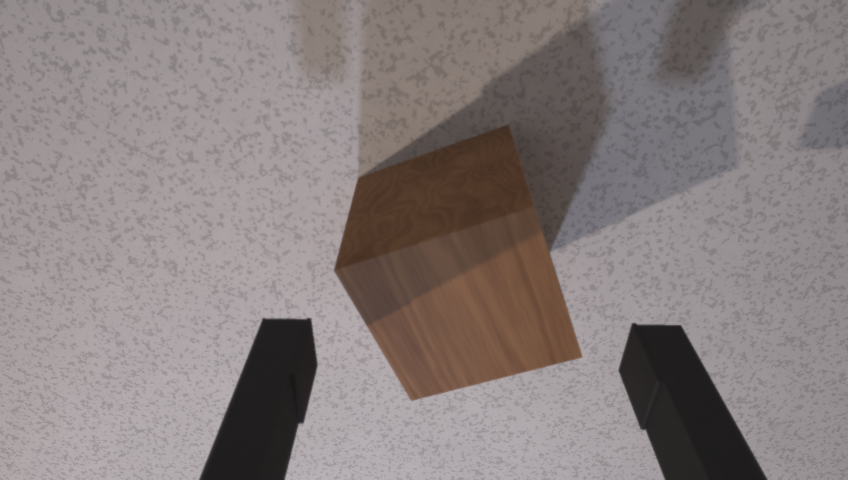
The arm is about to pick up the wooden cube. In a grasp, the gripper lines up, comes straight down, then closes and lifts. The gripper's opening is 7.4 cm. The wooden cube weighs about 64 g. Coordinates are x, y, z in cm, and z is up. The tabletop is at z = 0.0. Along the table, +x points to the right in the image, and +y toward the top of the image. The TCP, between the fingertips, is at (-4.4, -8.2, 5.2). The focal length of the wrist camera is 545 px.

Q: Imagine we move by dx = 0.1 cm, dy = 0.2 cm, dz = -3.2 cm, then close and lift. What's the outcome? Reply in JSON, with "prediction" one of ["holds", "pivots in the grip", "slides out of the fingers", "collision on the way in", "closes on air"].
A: {"prediction": "holds"}

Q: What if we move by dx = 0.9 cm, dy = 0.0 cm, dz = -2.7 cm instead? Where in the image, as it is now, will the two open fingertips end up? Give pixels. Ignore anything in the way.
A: (363, 275) and (628, 279)

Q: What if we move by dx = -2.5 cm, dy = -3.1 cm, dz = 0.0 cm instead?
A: (234, 425) and (507, 430)
